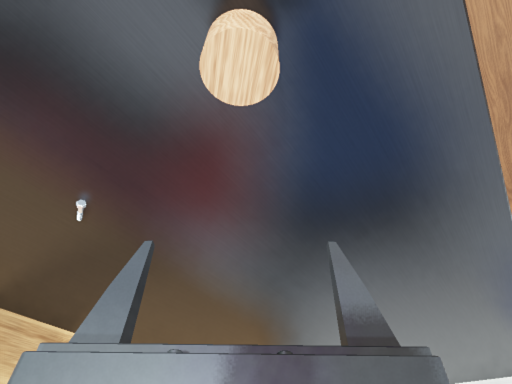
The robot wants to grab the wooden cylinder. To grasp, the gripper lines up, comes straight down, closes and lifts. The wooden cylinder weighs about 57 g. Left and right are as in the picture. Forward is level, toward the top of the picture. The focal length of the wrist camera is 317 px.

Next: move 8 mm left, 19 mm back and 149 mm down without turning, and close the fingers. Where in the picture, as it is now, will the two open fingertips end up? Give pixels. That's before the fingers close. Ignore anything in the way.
[192, 104] and [288, 104]

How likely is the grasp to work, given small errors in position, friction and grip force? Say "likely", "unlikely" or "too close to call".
unlikely

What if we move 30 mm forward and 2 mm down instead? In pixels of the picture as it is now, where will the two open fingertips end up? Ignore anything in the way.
[136, 195] and [339, 195]

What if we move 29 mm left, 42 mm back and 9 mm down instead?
[123, 271] and [260, 272]

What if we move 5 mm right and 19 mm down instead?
[173, 211] and [332, 211]

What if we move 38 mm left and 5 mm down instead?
[74, 233] and [243, 234]

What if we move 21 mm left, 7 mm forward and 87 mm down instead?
[150, 119] and [275, 118]

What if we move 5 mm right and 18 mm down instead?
[173, 211] and [332, 212]

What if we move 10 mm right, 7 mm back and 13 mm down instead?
[183, 229] and [341, 229]
